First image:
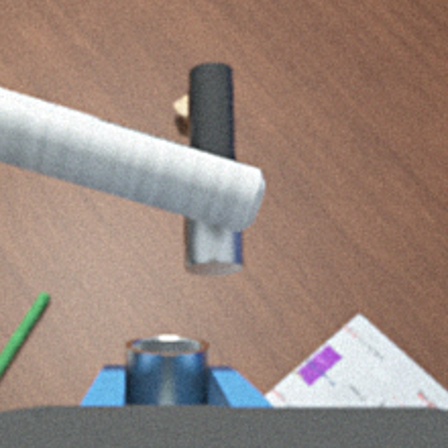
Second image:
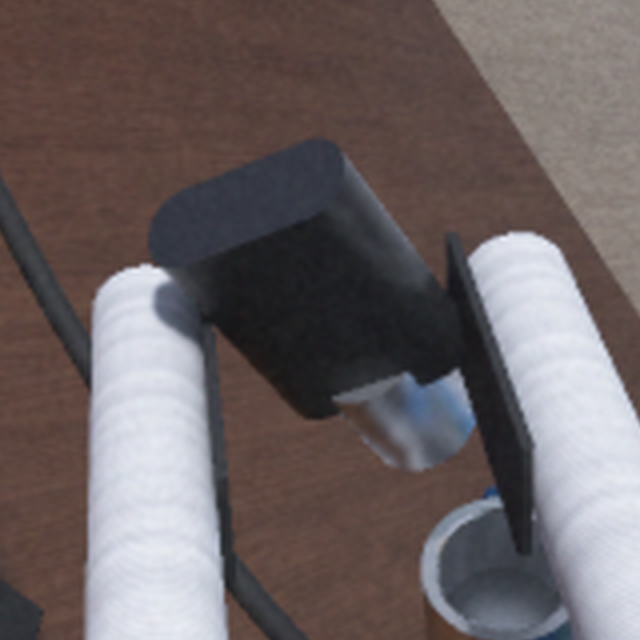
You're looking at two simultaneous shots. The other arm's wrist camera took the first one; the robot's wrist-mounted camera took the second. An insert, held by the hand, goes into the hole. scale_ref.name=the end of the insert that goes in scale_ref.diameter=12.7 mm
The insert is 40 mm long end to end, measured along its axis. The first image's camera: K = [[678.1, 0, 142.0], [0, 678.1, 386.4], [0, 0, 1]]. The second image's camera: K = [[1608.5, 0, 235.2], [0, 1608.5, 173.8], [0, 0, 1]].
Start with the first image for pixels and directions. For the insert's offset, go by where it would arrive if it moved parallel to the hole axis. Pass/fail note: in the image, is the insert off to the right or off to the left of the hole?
Off to the right
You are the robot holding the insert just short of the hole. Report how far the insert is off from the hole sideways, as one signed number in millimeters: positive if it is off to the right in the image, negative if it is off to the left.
+9.5 mm
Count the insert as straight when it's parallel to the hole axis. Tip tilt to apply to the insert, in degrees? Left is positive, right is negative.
+2.9°
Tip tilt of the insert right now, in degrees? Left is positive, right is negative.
-2.9°
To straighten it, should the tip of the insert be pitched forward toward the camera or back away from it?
The tip should be pitched back away from the camera.
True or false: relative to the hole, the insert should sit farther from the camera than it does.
False
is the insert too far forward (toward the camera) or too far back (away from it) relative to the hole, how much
too far back, 7.2 mm
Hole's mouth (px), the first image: (167, 344)
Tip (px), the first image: (214, 269)
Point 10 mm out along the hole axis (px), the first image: (168, 297)
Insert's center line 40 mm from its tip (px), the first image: (209, 90)
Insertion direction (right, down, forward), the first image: [-0.01, 0.96, 0.29]
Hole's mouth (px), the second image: (503, 567)
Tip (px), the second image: (424, 419)
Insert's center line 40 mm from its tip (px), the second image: (245, 205)
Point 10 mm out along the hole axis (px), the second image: (502, 516)
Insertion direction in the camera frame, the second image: [0.12, 0.70, 0.70]
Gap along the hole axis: 15.1 mm
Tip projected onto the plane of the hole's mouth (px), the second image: (429, 498)
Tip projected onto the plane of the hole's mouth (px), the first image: (211, 338)
